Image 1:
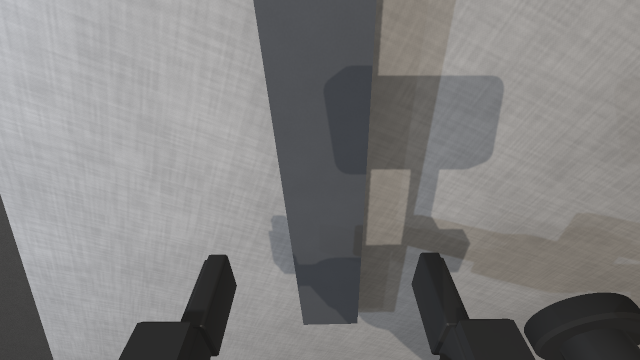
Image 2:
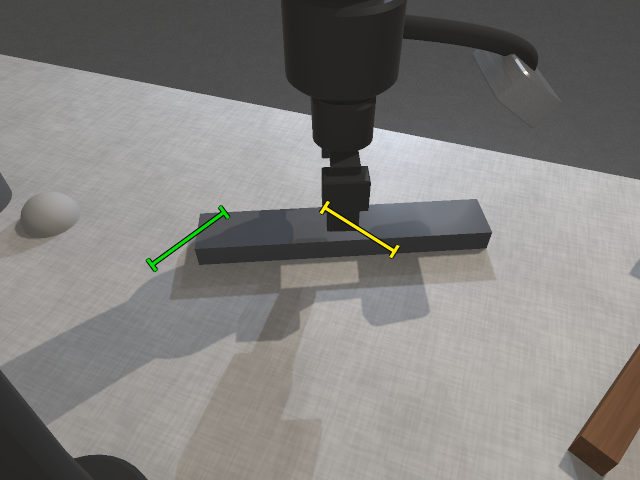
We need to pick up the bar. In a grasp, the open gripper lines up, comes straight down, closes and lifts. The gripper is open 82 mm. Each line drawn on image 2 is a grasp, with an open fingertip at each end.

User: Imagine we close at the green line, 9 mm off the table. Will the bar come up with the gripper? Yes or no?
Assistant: No
